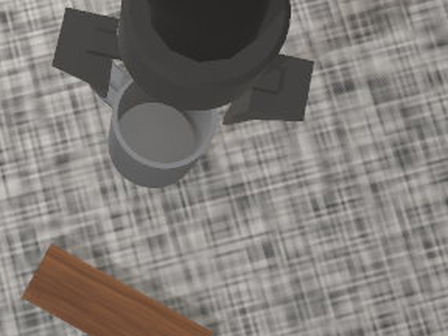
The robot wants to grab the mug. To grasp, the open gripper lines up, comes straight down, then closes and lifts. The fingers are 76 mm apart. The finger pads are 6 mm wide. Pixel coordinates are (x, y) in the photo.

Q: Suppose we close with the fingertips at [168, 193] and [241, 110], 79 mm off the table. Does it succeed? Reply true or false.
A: false
